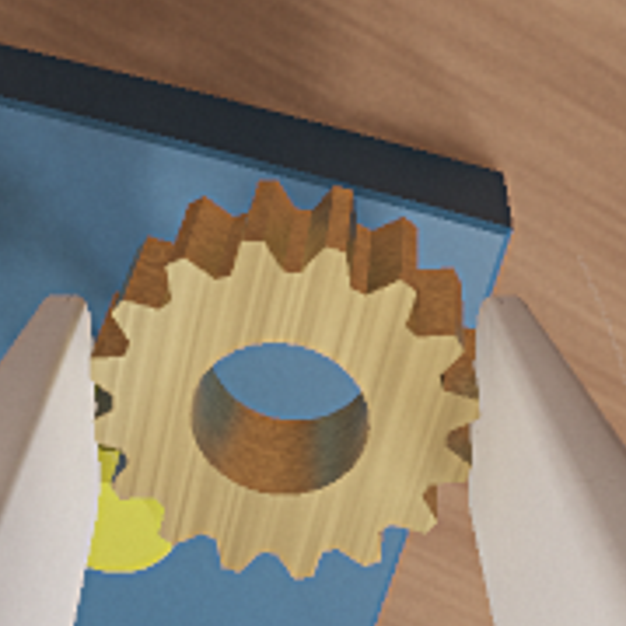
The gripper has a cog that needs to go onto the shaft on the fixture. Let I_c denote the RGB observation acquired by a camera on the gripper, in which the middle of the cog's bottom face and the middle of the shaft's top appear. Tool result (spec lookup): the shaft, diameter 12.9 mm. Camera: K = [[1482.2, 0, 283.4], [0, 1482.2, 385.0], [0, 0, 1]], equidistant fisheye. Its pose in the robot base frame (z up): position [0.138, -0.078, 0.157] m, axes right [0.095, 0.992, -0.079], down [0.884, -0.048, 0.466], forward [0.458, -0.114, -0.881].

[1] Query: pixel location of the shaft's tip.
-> [105, 525]
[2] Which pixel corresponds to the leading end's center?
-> [291, 349]
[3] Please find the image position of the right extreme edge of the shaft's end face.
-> [154, 538]
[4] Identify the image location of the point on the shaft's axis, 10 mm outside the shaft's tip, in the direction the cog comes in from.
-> [83, 591]
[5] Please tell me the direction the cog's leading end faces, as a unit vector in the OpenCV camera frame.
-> [0.09, -0.52, 0.85]
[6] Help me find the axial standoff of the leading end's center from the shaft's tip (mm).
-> 2 mm
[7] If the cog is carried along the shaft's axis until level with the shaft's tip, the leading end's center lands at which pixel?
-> [294, 336]
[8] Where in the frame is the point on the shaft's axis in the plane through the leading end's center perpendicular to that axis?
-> [100, 540]
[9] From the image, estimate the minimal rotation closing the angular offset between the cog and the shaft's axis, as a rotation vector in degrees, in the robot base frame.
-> [-1, -3, 0]
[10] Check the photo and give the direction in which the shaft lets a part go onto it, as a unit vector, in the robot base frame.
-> [0.00, 0.00, -1.00]
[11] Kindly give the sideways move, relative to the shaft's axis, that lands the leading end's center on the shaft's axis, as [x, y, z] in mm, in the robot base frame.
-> [17.4, -18.2, 0.0]
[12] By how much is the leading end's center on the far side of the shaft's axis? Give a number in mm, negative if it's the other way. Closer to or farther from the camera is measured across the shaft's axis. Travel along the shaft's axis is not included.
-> -23
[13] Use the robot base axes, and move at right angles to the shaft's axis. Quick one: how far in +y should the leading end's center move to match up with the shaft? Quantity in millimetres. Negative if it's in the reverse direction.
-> -18
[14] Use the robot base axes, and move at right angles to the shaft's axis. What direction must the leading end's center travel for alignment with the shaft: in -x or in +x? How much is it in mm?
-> +x, 17 mm
